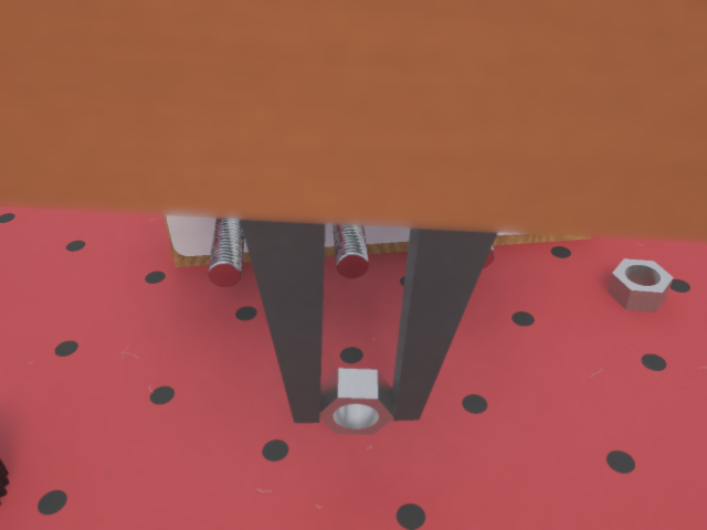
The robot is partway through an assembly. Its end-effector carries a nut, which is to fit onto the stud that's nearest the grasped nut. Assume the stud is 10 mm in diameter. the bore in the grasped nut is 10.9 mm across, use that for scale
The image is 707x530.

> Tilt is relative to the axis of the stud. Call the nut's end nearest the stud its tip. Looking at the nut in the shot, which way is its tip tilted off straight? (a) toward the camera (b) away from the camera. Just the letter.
a
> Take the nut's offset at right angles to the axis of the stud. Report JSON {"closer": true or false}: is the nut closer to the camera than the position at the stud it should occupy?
{"closer": false}
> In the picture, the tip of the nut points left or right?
right
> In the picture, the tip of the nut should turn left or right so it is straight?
left
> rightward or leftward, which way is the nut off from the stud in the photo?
leftward
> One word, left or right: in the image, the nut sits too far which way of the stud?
left
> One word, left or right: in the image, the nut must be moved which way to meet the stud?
right
